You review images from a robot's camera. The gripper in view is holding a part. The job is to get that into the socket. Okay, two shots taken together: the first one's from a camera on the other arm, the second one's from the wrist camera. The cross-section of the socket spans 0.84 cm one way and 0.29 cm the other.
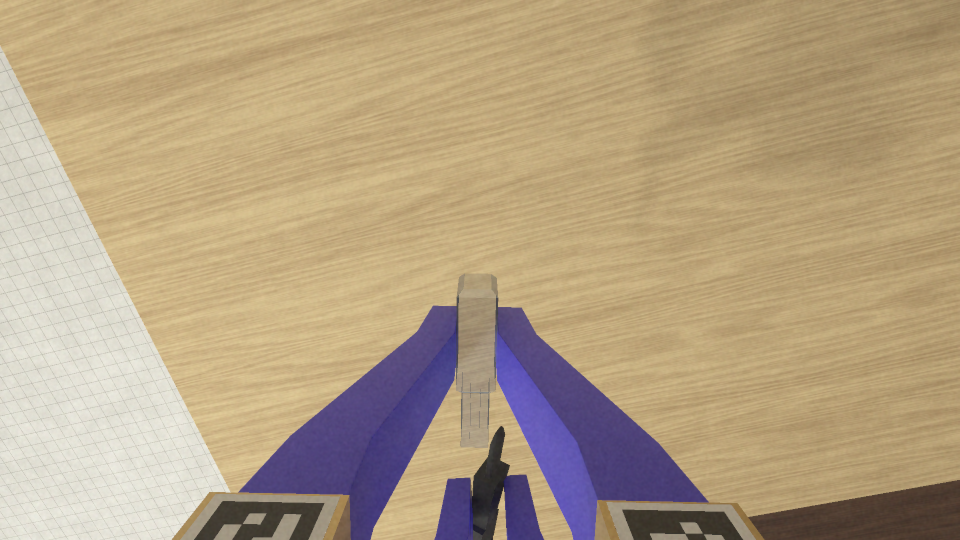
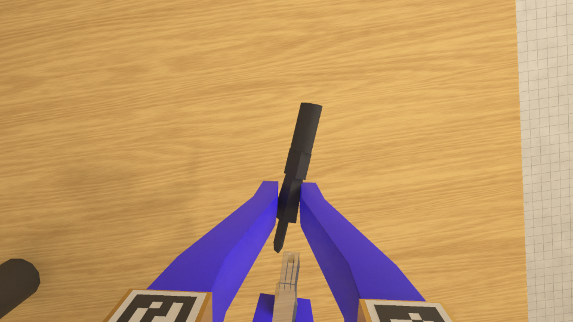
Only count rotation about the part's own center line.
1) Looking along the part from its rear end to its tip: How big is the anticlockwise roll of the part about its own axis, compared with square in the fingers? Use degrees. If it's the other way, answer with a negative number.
28
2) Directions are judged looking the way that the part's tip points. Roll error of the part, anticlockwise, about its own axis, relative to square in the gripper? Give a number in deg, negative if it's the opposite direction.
28
